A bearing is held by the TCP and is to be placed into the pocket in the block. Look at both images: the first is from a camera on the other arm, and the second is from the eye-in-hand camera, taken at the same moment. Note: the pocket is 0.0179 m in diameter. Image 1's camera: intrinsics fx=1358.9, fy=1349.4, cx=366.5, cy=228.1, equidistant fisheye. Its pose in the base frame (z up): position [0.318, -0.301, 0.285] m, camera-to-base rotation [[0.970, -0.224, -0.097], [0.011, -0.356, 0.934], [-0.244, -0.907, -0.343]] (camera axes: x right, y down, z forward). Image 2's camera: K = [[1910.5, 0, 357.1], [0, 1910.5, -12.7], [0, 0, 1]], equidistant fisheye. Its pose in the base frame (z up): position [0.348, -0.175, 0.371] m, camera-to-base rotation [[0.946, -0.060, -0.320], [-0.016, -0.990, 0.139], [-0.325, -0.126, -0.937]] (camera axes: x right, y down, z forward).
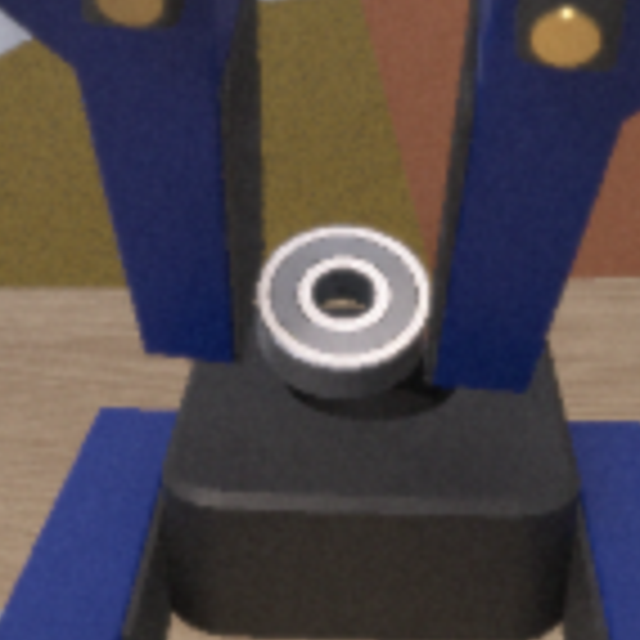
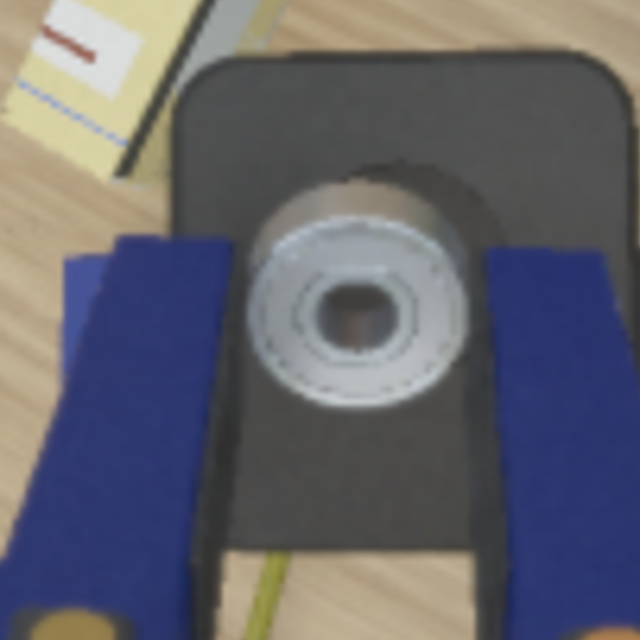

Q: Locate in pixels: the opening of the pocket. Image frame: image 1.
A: (371, 378)
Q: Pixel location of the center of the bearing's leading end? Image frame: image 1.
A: (342, 326)
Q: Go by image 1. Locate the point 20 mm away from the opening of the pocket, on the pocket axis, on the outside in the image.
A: (376, 196)
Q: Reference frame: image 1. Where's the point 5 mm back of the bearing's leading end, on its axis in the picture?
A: (343, 298)
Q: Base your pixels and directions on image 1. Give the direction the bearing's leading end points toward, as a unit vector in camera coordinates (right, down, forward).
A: [-0.04, 0.62, 0.78]
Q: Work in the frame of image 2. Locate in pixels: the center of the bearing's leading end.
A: (358, 277)
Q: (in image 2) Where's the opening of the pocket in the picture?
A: (400, 272)
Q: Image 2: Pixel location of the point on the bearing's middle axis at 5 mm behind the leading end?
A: (357, 311)
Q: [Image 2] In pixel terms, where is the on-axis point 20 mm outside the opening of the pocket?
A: (388, 279)
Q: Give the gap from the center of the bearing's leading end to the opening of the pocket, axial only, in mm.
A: 6.0
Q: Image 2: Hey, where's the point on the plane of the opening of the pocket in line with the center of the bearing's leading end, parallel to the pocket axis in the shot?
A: (362, 275)
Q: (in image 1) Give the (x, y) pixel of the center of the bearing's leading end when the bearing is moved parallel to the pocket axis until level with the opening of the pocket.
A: (341, 378)
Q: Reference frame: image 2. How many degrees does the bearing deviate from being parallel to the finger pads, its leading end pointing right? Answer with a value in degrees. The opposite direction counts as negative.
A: 0.0
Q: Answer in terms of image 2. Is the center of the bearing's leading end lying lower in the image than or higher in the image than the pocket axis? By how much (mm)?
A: 0.3 mm lower
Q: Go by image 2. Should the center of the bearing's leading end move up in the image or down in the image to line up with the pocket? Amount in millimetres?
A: 0.3 mm up
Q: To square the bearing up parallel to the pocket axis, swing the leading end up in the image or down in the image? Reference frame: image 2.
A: Down
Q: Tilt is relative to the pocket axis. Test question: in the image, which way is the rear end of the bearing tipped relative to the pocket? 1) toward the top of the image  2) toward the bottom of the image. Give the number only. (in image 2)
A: 2
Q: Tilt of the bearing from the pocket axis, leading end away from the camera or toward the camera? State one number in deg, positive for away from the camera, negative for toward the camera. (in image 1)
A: 29.8
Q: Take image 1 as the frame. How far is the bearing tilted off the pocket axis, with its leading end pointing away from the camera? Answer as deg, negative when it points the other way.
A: 29.8
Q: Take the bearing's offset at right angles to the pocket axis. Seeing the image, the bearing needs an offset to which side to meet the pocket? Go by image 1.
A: The right
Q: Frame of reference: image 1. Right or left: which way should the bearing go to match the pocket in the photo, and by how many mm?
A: Right, 3.0 mm
